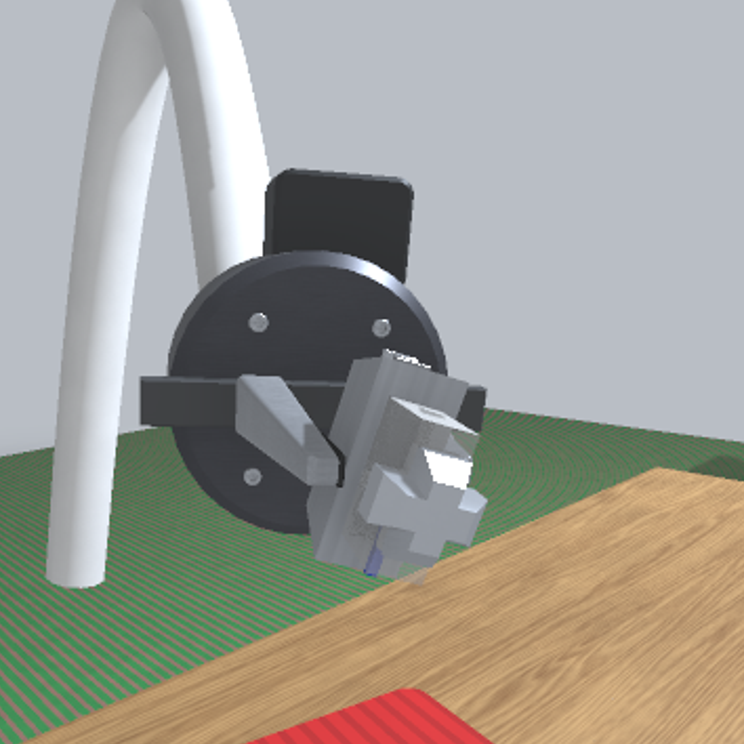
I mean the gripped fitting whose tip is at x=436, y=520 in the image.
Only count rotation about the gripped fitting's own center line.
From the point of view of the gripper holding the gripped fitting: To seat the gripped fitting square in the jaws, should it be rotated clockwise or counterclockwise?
clockwise
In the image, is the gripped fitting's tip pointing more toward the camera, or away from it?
toward
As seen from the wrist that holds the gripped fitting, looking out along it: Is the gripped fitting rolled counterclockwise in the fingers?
yes
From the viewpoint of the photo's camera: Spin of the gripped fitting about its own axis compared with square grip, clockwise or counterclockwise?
clockwise
